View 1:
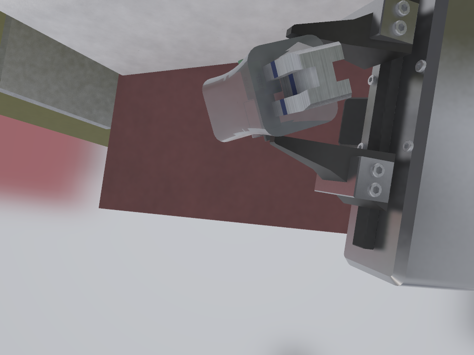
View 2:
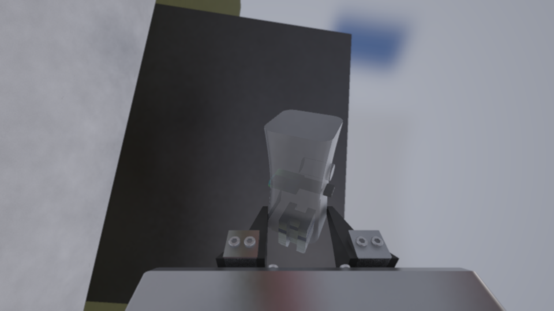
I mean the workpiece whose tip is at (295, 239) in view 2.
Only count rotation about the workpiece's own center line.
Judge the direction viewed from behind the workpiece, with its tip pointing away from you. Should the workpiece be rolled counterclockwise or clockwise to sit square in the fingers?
counterclockwise
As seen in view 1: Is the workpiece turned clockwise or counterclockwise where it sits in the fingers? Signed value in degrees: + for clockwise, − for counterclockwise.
-25
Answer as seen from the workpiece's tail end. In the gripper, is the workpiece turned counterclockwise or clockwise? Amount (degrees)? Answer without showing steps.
clockwise, 25 deg
